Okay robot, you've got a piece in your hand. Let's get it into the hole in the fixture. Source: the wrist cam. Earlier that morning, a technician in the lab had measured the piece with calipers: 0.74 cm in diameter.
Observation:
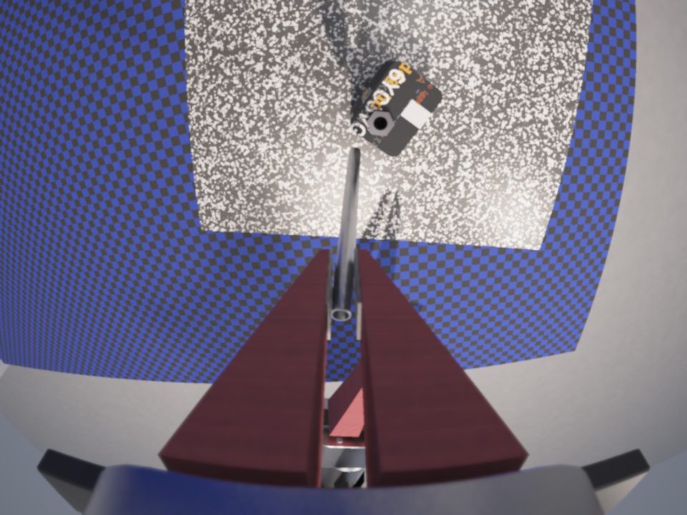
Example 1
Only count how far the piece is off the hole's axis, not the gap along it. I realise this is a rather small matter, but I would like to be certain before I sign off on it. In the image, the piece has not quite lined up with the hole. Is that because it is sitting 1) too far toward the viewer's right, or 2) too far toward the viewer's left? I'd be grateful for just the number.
2
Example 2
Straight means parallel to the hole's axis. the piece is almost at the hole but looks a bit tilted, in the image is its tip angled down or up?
its tip is angled up.
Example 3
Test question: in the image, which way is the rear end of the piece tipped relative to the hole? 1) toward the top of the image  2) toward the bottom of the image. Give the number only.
2
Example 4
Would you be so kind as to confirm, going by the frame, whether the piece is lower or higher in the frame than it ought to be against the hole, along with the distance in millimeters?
Lower, 16 mm
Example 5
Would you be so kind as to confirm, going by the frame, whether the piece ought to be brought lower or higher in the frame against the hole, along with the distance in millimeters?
Higher, 16 mm
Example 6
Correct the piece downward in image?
No
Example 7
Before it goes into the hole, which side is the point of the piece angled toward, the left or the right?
It's angled toward the right.
